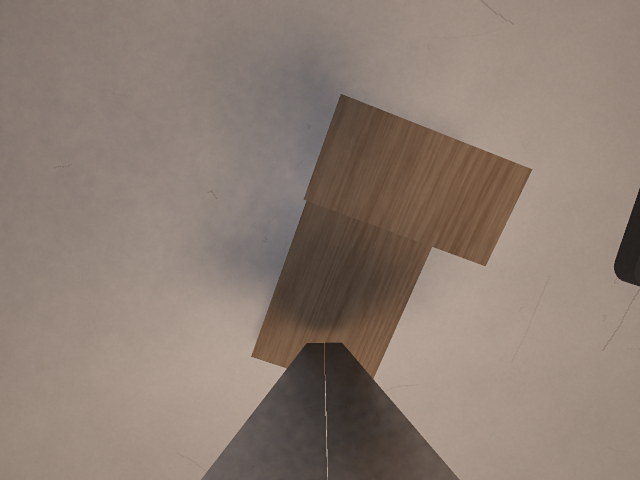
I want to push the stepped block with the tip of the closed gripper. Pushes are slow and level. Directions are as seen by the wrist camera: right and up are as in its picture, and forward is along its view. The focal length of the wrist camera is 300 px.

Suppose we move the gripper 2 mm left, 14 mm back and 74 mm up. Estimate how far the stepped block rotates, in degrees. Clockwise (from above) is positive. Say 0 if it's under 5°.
18

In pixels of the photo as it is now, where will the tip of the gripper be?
[320, 156]

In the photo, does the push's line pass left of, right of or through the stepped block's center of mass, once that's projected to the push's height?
Left of it

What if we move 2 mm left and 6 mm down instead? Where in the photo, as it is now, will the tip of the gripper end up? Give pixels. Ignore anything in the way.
[320, 366]

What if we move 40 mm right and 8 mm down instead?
[424, 372]
